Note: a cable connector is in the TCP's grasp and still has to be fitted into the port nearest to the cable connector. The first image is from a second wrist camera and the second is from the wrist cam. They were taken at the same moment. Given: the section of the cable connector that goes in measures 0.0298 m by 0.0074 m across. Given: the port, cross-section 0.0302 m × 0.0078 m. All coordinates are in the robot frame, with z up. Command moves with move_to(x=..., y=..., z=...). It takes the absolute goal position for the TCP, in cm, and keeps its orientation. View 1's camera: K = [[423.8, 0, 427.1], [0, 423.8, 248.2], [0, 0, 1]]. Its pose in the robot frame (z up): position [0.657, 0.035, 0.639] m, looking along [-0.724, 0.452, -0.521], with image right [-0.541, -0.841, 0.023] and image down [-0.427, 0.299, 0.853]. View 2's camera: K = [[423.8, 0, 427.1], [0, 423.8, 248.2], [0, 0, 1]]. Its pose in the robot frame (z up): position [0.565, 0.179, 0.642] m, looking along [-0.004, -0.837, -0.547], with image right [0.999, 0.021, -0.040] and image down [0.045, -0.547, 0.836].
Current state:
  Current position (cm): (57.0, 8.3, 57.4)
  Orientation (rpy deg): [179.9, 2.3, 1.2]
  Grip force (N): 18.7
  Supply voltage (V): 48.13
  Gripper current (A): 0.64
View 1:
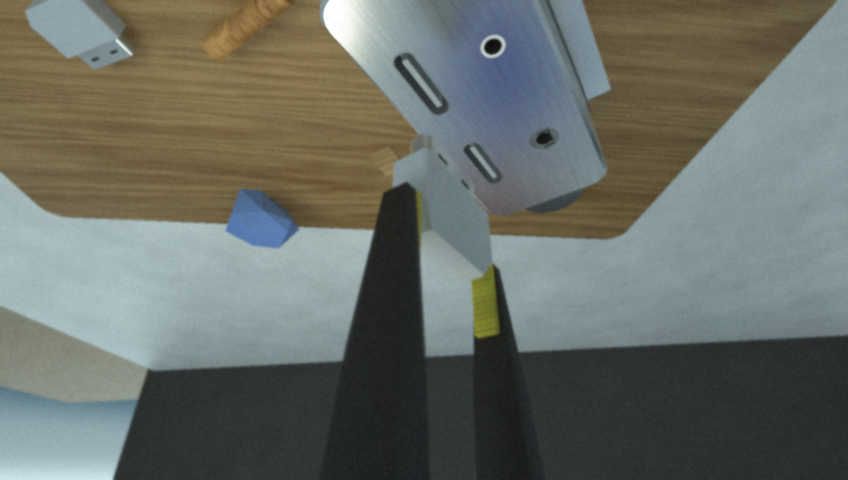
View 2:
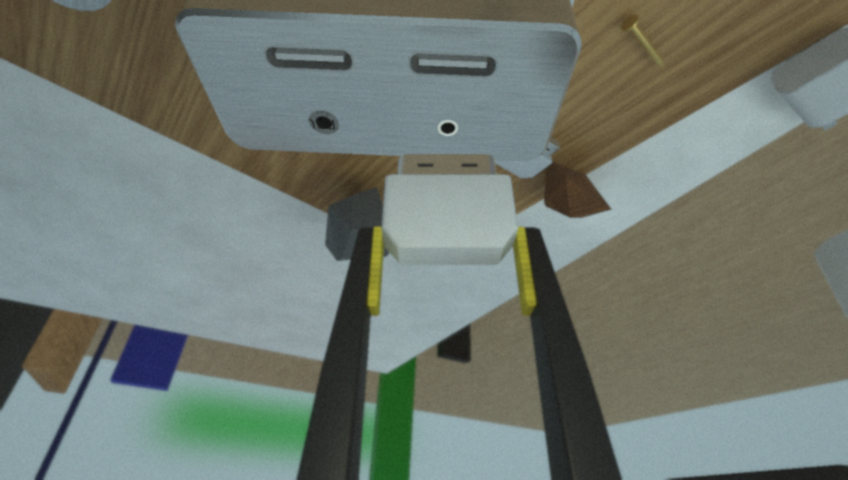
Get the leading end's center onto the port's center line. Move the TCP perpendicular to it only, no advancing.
move_to(x=57.1, y=8.9, z=57.4)
